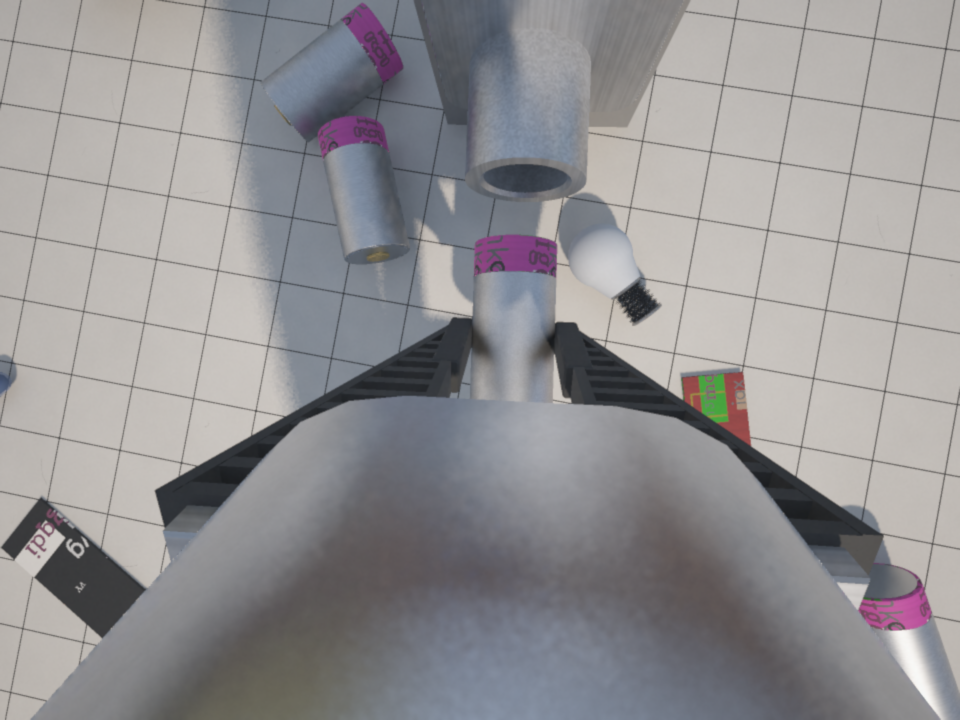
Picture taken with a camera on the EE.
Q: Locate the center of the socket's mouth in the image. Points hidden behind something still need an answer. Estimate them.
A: (525, 182)
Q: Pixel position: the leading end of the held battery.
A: (515, 244)
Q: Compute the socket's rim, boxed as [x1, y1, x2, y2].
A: [483, 165, 567, 196]
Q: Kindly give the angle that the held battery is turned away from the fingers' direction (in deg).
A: 68°
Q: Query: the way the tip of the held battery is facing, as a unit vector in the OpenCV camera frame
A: [0.03, -1.00, 0.02]
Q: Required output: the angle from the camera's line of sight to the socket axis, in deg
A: 70°
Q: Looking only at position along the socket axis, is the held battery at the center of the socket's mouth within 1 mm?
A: no
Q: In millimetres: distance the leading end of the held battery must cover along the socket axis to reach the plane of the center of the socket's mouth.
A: 21.1 mm
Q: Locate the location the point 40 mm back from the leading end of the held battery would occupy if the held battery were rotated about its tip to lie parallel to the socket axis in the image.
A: (510, 371)
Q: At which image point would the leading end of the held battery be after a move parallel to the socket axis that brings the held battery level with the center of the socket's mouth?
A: (518, 177)
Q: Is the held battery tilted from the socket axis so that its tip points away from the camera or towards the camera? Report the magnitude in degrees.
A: 0°
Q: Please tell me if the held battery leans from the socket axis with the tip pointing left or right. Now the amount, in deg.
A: 0°
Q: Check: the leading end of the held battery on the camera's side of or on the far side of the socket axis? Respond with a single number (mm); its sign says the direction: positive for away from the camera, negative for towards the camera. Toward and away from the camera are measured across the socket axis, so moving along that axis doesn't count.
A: -3.9
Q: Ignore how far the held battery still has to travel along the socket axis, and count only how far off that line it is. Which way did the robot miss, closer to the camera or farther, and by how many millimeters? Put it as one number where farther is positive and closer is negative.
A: -3.9 mm
